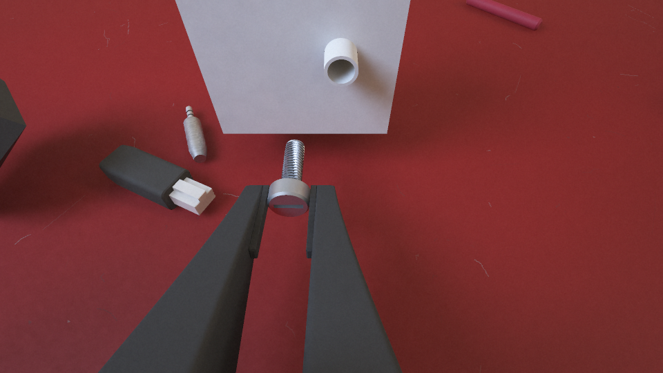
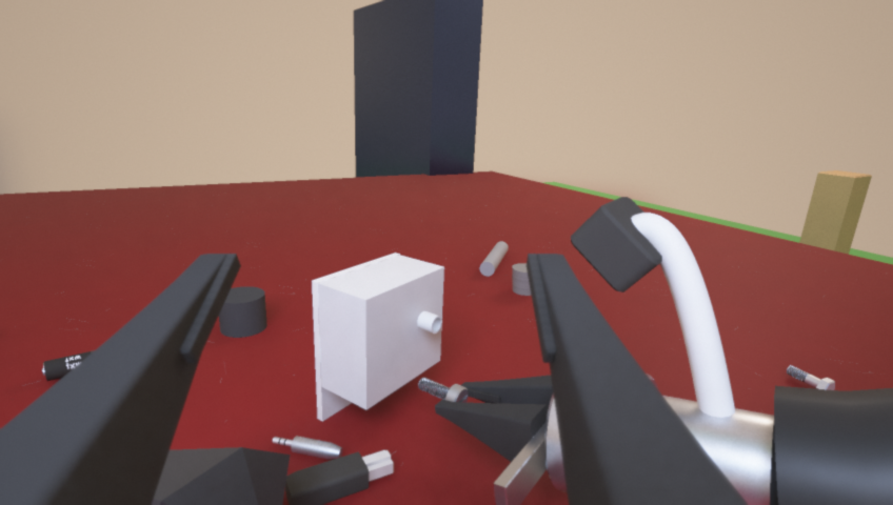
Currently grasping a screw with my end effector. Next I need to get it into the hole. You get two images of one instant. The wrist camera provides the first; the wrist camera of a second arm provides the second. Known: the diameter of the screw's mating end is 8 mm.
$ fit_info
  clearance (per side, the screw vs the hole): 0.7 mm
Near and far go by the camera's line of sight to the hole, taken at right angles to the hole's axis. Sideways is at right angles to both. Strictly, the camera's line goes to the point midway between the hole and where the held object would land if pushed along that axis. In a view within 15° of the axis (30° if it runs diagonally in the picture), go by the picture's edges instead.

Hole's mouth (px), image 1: (341, 71)
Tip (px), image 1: (295, 146)
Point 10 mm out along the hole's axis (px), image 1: (341, 90)
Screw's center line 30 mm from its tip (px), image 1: (288, 206)
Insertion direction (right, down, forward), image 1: [0.00, -0.79, 0.61]
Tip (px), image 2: (421, 383)
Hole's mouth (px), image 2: (436, 324)
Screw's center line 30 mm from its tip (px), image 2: (461, 400)
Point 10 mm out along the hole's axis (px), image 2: (449, 329)
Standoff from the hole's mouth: 3 mm
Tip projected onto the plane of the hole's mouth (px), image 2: (417, 381)
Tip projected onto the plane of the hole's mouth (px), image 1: (295, 140)
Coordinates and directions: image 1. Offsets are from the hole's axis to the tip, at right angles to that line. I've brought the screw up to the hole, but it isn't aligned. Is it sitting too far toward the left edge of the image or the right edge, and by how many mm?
The left edge, 16 mm
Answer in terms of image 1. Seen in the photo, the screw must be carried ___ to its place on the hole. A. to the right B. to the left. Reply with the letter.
A
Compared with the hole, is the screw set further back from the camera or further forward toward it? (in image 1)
Further back
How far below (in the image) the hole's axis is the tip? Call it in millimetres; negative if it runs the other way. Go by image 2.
37
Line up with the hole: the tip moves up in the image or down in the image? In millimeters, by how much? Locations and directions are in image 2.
Up, 37 mm
